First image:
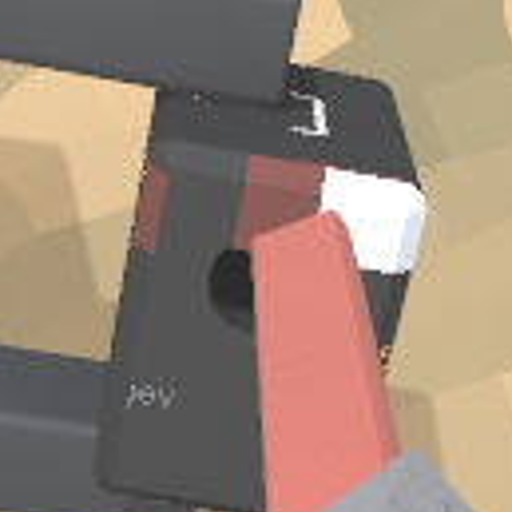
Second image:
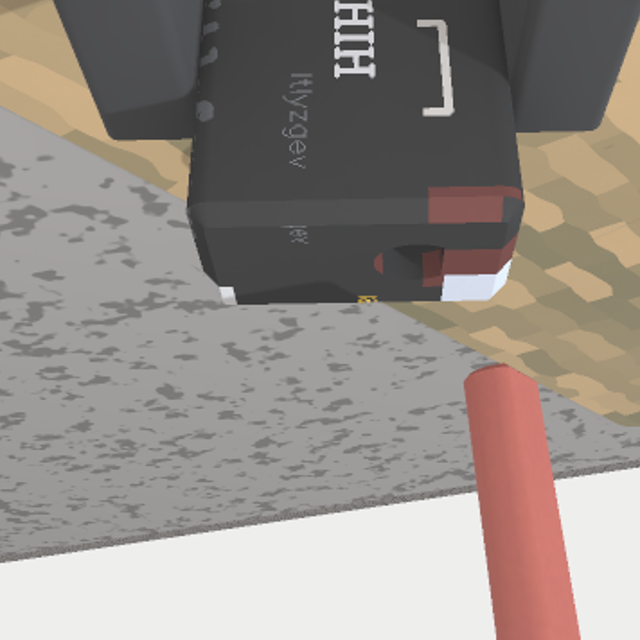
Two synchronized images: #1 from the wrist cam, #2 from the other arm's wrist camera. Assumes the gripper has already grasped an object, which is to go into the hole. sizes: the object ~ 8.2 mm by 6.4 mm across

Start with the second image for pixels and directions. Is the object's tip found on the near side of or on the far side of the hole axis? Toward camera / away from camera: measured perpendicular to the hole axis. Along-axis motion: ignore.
far side

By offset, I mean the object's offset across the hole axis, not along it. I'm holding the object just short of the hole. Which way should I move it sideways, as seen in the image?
Left.

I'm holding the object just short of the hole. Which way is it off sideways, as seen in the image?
Right.

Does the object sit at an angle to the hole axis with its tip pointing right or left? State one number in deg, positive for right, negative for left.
-2.9

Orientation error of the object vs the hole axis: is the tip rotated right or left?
left

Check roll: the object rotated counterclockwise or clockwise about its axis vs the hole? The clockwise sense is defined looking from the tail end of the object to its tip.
counterclockwise

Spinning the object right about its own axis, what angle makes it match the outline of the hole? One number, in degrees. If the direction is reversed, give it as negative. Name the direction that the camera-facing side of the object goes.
32.1
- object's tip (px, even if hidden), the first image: (302, 247)
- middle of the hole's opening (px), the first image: (260, 285)
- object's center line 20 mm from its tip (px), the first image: (314, 333)
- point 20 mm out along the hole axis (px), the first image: (264, 379)
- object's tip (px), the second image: (502, 374)
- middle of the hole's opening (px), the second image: (416, 262)
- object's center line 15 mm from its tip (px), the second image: (526, 533)
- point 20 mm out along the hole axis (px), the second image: (427, 455)
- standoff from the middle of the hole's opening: 11.8 mm
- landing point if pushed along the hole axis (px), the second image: (491, 266)
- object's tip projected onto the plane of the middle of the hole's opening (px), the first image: (297, 200)
